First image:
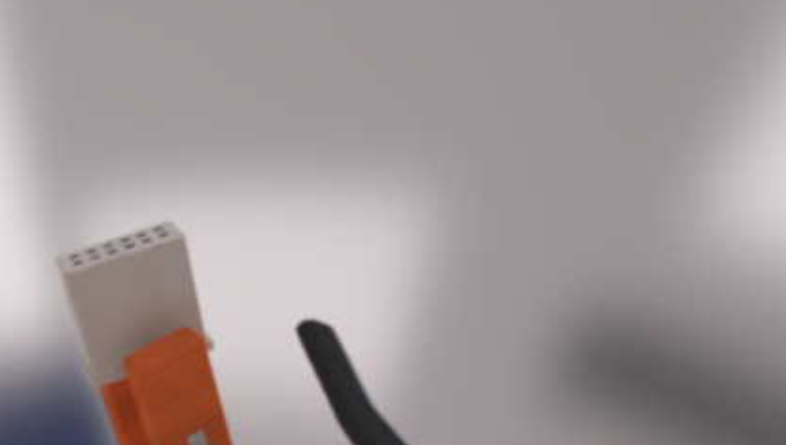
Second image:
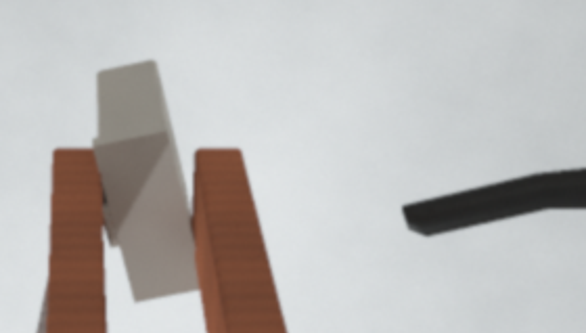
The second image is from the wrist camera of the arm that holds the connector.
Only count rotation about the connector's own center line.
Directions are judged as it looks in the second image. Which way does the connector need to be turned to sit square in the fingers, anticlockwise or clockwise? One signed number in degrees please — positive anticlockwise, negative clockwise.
-14

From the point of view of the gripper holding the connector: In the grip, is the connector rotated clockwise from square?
No
